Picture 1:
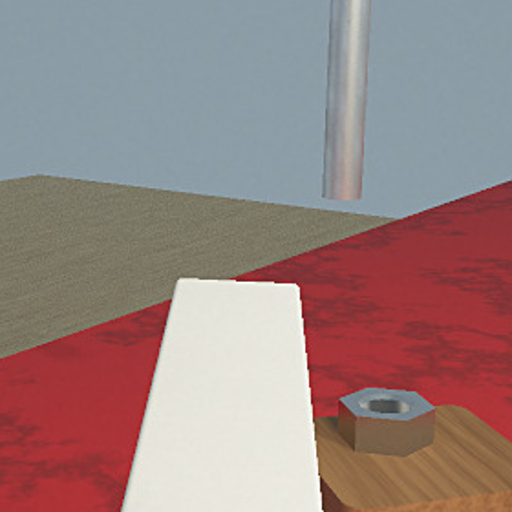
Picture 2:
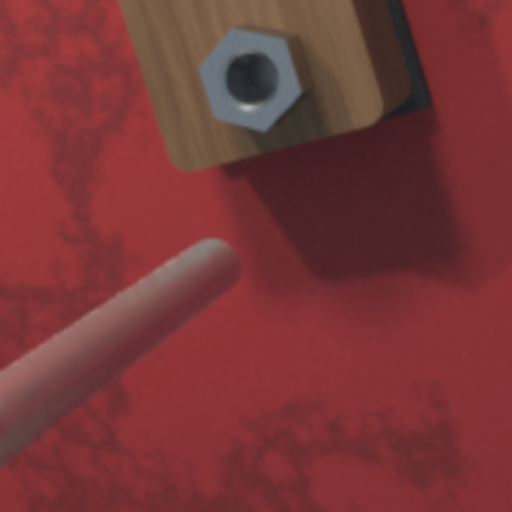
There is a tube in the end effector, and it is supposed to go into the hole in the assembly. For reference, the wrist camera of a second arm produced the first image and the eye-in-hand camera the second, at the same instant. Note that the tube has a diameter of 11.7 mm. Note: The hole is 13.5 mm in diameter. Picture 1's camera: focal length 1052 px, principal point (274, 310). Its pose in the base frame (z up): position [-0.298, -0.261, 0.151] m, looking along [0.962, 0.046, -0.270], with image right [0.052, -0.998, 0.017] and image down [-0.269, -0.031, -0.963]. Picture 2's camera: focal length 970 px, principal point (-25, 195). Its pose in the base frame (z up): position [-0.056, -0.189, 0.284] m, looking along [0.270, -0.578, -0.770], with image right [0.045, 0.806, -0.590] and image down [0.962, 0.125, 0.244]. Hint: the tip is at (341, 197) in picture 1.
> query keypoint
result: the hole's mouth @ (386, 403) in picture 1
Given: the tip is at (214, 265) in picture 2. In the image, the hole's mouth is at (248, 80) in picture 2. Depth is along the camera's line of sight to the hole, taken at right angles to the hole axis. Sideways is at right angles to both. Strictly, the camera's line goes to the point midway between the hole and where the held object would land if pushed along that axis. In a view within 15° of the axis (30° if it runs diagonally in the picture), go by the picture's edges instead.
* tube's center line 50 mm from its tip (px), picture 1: (349, 24)
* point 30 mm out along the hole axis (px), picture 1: (391, 302)
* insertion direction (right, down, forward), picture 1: [-0.02, 0.96, 0.27]
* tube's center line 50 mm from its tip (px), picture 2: (95, 350)
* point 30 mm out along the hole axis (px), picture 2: (200, 99)
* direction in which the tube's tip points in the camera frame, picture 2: [0.60, -0.24, 0.76]
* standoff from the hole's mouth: 54.0 mm
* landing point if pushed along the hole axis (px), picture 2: (299, 201)
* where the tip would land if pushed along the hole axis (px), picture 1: (335, 367)
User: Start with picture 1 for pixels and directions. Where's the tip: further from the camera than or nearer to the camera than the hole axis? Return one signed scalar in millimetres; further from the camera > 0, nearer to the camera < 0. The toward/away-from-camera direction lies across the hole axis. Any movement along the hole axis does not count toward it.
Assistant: +29.8
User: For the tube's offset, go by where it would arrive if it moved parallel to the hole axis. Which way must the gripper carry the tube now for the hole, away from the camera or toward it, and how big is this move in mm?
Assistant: Toward the camera, 29.8 mm.
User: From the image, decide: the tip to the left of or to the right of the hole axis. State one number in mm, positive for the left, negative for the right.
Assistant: +15.6
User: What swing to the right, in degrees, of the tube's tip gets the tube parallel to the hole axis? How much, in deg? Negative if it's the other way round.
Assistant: +0.7
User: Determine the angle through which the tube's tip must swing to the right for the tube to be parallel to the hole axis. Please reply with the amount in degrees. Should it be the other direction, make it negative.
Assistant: +0.7
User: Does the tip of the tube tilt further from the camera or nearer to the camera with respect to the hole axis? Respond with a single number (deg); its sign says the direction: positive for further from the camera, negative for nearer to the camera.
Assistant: 0.0
